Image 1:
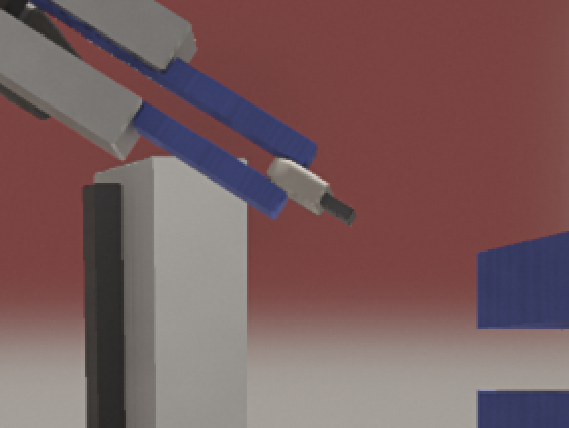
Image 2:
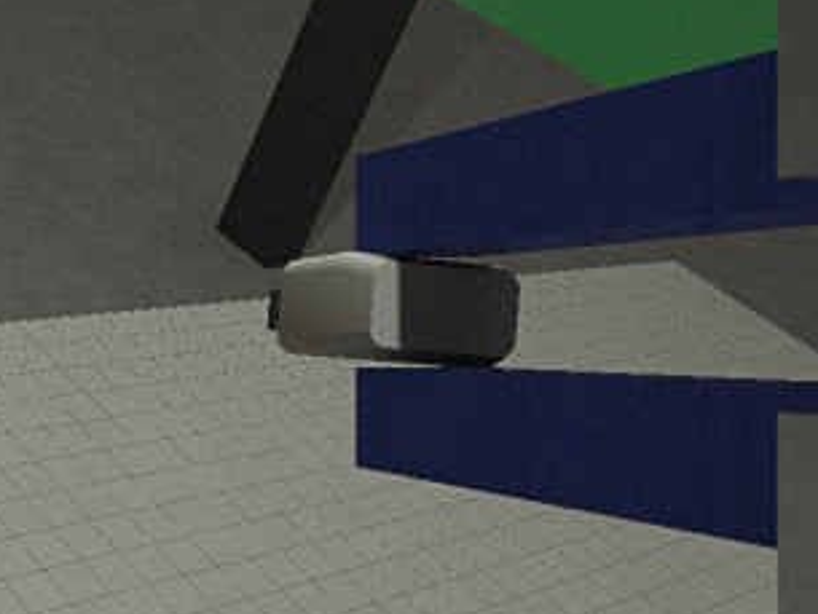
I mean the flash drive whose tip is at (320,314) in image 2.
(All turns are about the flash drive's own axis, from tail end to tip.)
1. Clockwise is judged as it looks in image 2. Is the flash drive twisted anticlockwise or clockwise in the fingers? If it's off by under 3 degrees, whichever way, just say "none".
Clockwise

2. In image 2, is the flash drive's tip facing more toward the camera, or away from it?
Away

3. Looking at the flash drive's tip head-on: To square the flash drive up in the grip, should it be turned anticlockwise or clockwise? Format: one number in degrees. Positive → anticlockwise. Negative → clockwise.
-5
